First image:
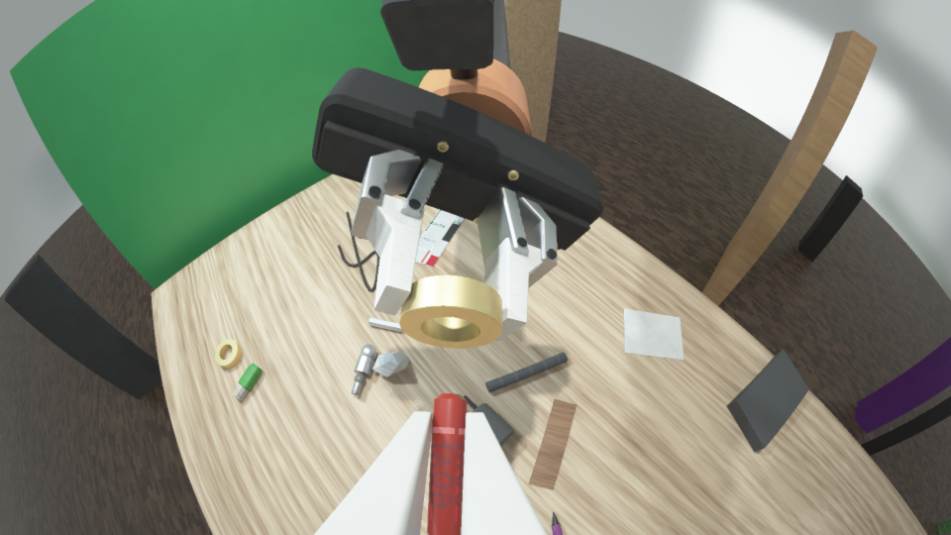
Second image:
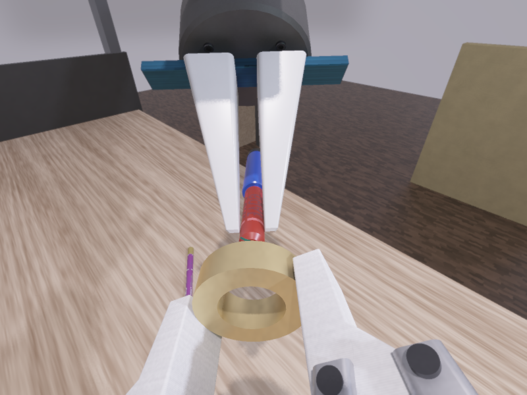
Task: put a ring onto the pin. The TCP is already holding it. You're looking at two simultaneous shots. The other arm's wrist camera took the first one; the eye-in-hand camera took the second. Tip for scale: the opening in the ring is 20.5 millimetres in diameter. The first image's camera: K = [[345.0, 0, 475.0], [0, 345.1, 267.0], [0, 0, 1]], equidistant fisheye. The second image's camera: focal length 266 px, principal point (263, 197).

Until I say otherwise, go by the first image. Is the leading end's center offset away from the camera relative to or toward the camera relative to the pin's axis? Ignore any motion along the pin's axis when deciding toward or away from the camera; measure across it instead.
Toward

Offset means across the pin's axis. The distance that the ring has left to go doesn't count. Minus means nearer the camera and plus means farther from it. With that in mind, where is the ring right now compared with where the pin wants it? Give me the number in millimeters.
-2.3 mm

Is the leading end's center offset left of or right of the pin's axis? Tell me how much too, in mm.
Left, 1.4 mm

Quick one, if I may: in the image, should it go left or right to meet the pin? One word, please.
right

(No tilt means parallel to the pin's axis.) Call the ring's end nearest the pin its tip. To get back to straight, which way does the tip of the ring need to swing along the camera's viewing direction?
Away from the camera

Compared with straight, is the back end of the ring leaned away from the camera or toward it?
Away from the camera

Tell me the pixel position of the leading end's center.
(450, 330)

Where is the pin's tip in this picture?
(450, 394)

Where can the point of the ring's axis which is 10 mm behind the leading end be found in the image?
(452, 304)

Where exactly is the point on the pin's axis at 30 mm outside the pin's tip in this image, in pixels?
(455, 310)

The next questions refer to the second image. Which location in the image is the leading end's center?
(252, 280)

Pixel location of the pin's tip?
(251, 245)

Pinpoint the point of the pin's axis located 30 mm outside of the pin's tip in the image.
(248, 305)

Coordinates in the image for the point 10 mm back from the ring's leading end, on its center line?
(251, 306)

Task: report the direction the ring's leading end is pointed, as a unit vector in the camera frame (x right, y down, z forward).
[0.00, -0.54, 0.84]

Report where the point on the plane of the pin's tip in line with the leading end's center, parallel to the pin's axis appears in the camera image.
(254, 240)

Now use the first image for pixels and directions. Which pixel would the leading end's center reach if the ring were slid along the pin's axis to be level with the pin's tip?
(446, 393)

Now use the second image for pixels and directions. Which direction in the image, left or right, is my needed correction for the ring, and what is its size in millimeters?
Left, 1.1 mm

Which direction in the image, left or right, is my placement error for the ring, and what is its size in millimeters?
Right, 1.1 mm
